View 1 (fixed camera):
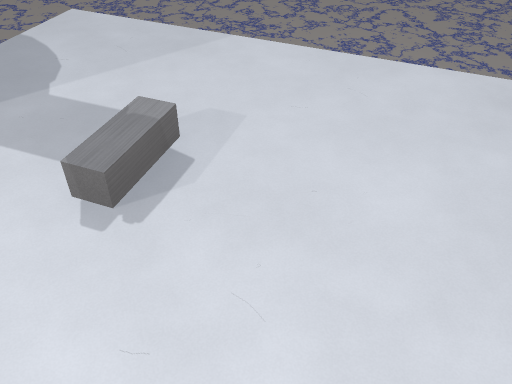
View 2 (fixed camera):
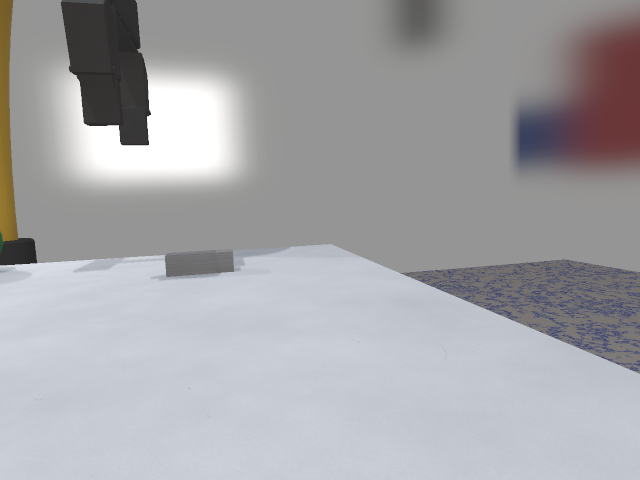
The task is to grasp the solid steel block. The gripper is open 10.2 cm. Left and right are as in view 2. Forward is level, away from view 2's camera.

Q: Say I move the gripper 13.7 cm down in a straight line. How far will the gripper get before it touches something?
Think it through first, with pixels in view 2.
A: Path of the gripper's tip: (121, 136) to (135, 286)
Height above the table: 12.5 cm to -1.2 cm
After 12.5 cm, a finger hits the table at (157, 263).
Answer: About 12.5 cm
